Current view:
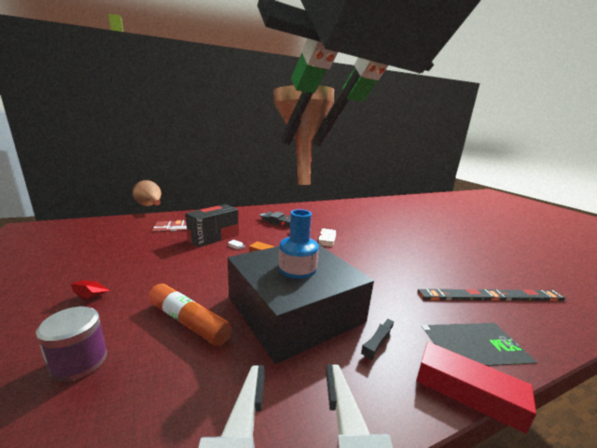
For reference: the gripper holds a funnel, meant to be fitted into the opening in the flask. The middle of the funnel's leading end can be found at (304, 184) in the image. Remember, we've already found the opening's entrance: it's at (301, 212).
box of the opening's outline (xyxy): [292, 209, 309, 215]
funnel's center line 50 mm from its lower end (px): (303, 127)
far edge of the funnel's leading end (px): (304, 183)
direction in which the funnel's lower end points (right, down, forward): [0.01, 0.96, 0.27]
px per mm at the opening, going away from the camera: 0.3
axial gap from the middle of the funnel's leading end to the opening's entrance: 28 mm
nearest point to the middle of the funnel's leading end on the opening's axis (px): (303, 183)
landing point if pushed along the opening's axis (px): (302, 212)
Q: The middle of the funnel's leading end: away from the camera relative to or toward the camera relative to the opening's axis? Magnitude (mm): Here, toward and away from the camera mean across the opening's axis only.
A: Hard to tell from this view: somewhere between 7 mm toward and 6 mm away. A closer look or another angle would help.
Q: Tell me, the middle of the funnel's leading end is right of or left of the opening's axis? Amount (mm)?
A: right, 1 mm
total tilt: 6.6 deg
